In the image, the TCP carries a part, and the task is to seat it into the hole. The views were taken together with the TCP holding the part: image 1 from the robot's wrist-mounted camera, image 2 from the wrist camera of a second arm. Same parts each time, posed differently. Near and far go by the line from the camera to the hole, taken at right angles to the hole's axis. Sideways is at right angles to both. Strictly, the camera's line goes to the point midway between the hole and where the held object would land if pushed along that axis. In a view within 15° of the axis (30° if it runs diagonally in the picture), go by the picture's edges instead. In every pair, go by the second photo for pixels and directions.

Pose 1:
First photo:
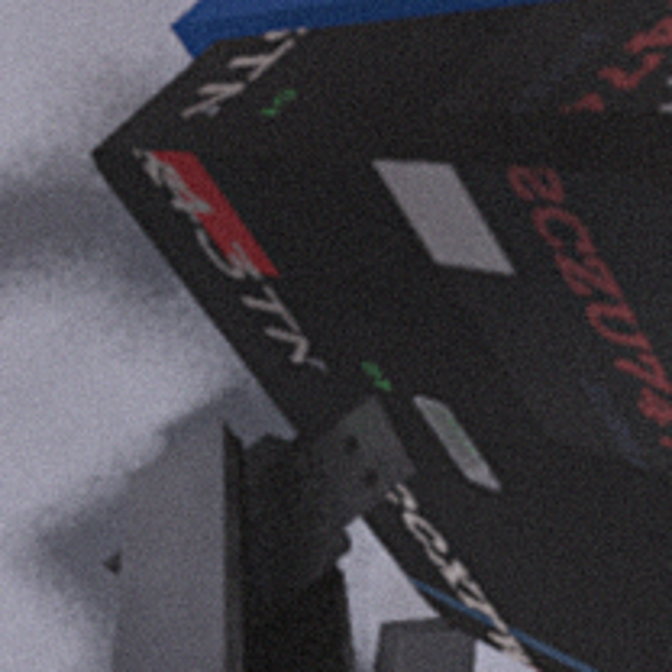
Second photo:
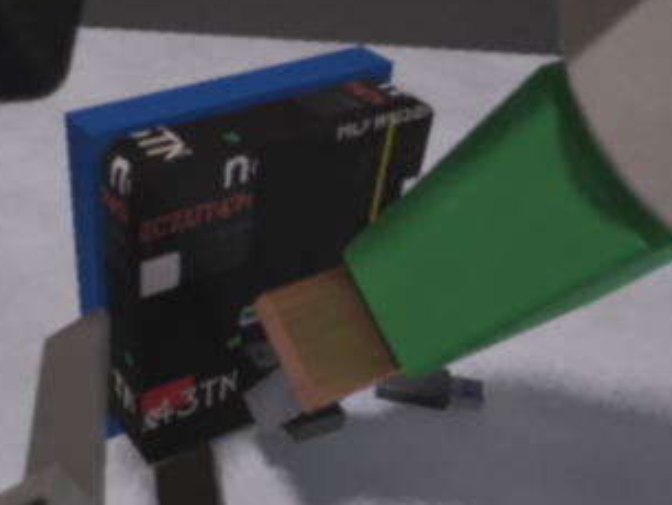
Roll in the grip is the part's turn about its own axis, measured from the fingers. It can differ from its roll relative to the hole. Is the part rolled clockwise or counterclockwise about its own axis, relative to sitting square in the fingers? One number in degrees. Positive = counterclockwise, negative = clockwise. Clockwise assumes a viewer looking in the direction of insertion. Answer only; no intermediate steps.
1
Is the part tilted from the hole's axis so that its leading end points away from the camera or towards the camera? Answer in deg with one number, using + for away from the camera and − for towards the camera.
4
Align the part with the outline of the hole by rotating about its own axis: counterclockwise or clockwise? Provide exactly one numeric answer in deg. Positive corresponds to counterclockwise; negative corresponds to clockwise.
-1
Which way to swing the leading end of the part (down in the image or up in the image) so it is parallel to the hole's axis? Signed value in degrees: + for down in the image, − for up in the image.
6
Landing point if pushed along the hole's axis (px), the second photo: (258,345)

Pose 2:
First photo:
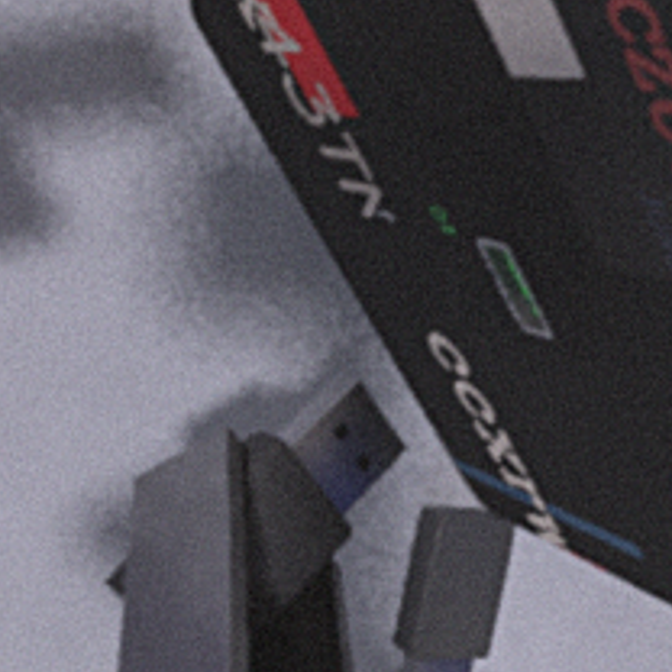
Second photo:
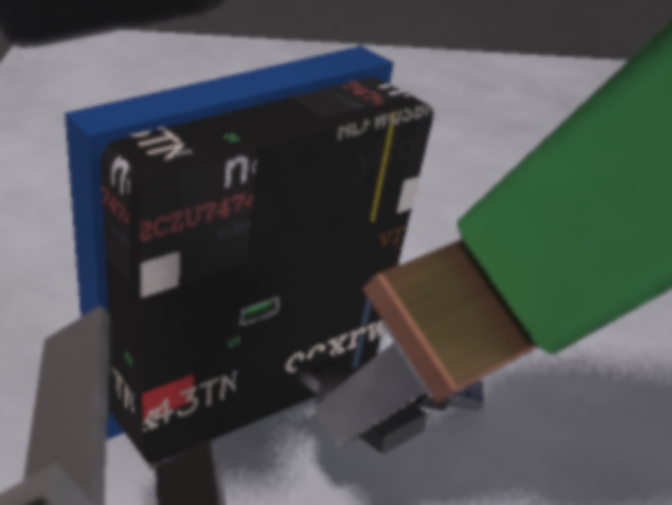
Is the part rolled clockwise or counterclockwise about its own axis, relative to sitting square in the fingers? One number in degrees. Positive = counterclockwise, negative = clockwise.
0
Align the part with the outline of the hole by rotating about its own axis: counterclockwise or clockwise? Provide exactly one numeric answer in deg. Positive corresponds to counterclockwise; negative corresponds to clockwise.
0
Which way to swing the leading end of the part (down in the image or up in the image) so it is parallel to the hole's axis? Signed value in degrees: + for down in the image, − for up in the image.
-6
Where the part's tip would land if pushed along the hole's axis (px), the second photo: (270,325)
